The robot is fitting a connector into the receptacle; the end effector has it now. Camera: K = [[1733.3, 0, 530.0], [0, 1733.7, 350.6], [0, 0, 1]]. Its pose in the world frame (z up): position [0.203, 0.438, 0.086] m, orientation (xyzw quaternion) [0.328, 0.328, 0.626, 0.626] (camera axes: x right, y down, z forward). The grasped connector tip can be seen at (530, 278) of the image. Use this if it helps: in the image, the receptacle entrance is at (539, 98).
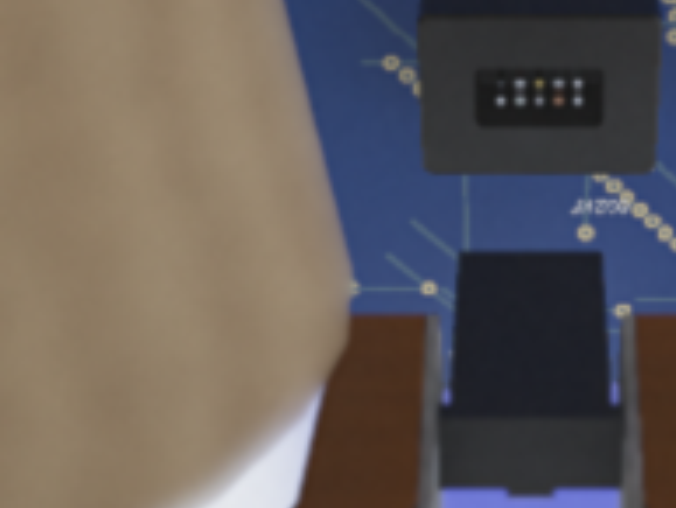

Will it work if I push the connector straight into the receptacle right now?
Not yet. Shift the connector 0.9 mm right and 3.0 mm toward the camera. Then push it straight in.
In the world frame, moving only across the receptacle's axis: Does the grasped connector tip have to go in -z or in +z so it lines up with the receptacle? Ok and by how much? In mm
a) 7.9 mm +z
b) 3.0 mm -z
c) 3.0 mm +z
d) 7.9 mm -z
b
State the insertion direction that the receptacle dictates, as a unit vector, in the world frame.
[1.00, 0.00, 0.00]
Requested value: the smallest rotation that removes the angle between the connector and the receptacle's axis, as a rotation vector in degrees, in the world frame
[0, 0, 0]
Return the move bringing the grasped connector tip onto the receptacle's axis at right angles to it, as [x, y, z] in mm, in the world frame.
[0.0, 0.9, -3.0]
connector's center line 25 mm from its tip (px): (530, 450)
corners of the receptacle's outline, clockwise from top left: (474, 68), (604, 68), (603, 127), (475, 127)
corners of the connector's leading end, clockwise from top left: (457, 247), (603, 247), (601, 309), (459, 309)
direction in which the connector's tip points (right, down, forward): [0.00, -0.57, 0.82]
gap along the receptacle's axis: 29.9 mm
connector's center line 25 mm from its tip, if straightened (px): (530, 450)
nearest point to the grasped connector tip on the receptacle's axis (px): (540, 249)
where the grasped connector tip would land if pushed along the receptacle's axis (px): (530, 124)
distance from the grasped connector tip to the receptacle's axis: 3.2 mm
